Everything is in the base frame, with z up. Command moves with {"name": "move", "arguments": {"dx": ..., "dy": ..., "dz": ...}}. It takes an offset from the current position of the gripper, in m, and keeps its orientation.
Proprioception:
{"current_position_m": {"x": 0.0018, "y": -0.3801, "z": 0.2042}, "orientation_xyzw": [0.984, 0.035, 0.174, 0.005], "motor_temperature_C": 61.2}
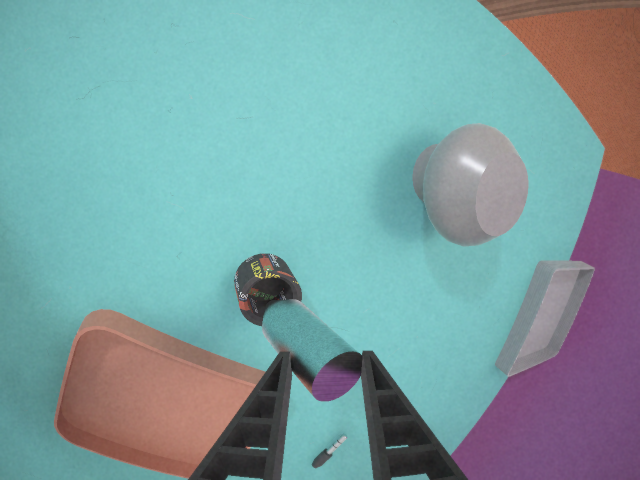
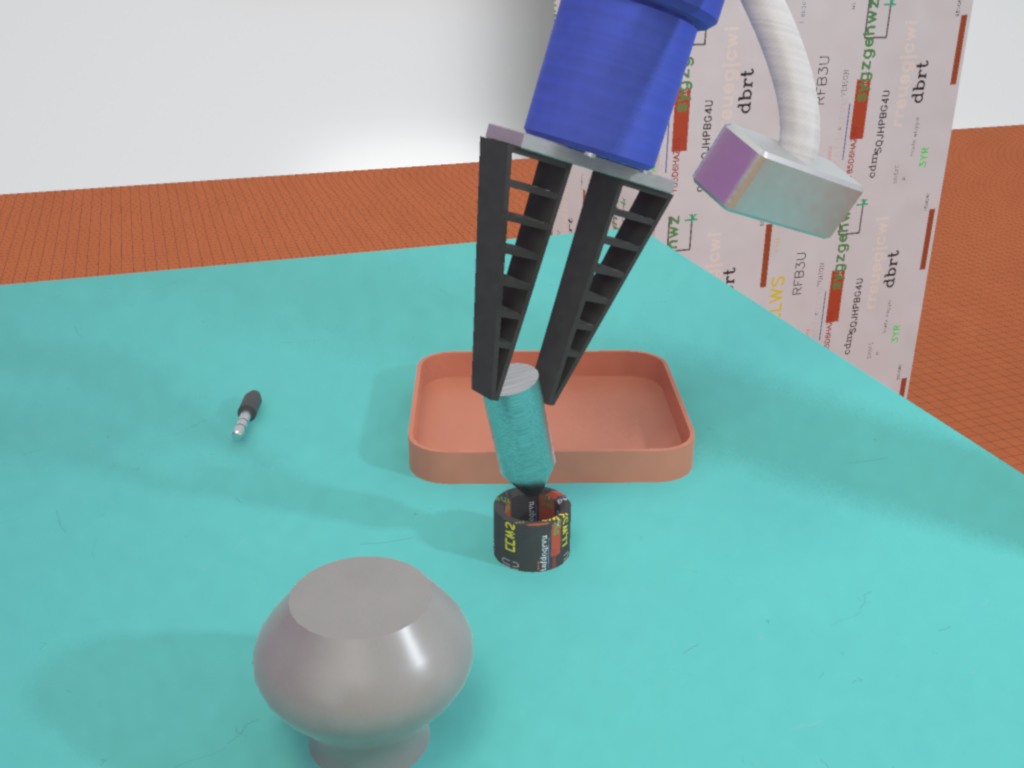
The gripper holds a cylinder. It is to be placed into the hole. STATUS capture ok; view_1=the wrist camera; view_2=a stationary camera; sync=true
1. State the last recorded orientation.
[0.984, 0.035, 0.174, 0.005]
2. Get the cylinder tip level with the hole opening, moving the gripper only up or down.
{"name": "move", "arguments": {"dx": 0.0000, "dy": 0.0000, "dz": -0.0067}}
